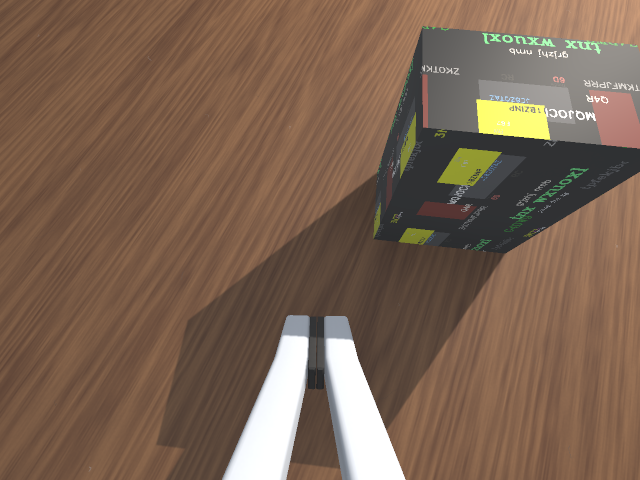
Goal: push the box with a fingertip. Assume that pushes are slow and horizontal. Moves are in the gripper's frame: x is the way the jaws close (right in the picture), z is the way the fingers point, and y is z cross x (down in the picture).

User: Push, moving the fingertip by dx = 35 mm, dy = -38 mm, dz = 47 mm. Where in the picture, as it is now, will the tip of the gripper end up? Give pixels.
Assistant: [403, 179]

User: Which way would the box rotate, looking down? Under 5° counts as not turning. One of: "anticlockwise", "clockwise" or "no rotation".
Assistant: clockwise

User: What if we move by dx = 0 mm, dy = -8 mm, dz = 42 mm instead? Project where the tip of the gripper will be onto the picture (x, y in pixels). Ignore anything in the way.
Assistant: [318, 245]

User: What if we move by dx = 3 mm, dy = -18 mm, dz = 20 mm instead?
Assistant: [326, 252]
